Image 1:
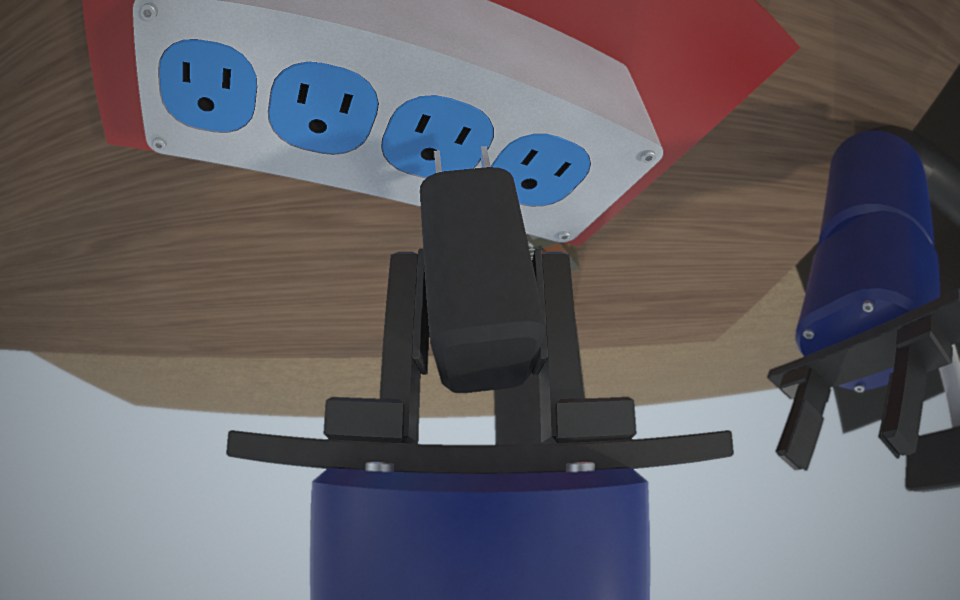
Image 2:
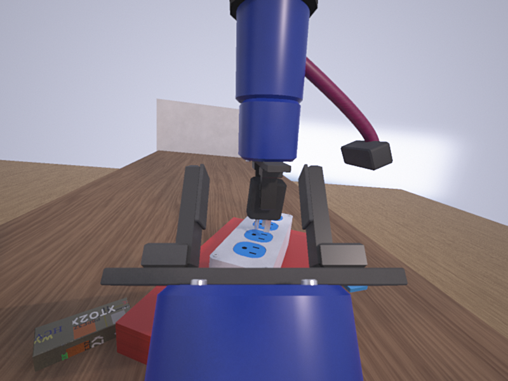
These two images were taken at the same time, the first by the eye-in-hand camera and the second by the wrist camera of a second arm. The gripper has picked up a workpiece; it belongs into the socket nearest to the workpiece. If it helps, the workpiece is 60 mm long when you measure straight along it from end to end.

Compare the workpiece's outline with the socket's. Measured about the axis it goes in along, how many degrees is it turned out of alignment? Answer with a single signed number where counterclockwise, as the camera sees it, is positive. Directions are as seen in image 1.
+25 degrees

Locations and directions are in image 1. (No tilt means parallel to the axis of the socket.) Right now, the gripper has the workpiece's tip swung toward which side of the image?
Left

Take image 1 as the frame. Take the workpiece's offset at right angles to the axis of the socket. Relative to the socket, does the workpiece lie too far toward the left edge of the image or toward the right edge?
It lies too far toward the right edge.

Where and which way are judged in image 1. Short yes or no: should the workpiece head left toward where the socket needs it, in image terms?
Yes

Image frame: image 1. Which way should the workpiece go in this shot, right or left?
It should go left.
